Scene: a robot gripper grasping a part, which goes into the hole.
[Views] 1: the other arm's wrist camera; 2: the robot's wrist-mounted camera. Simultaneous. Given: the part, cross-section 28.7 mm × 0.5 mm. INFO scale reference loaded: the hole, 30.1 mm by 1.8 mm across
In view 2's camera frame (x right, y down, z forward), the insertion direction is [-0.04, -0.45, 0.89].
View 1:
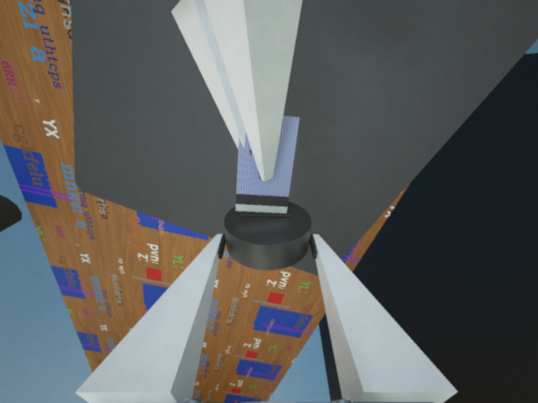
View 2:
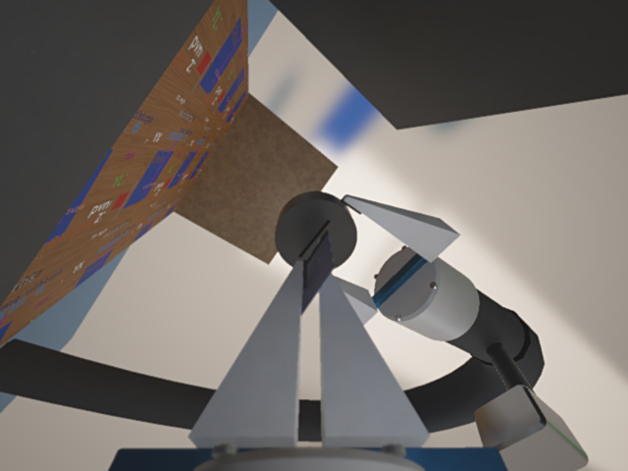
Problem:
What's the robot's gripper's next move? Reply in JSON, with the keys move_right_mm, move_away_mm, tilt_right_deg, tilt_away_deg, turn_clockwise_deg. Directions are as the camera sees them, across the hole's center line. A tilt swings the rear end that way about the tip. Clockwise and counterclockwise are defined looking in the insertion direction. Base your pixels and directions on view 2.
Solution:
{"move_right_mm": 0.2, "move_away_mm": -3.2, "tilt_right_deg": 1, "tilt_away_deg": 8, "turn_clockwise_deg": 5}
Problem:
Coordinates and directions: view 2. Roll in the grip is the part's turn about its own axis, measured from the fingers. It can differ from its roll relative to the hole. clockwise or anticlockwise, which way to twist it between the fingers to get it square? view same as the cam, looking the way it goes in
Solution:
anticlockwise
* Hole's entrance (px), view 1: [265, 216]
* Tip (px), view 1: [261, 211]
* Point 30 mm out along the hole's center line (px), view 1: [265, 166]
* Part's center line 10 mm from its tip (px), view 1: [262, 195]
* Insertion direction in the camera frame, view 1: [0.00, 0.89, 0.46]
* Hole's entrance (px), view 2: [313, 239]
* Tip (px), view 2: [314, 247]
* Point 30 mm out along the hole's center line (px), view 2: [316, 268]
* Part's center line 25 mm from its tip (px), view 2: [314, 266]
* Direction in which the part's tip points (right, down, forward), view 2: [-0.01, -0.33, 0.95]
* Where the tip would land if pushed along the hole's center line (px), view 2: [313, 244]
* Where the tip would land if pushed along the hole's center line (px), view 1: [261, 218]
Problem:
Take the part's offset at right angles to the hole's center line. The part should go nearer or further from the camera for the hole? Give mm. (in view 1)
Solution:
Further, 1.9 mm.
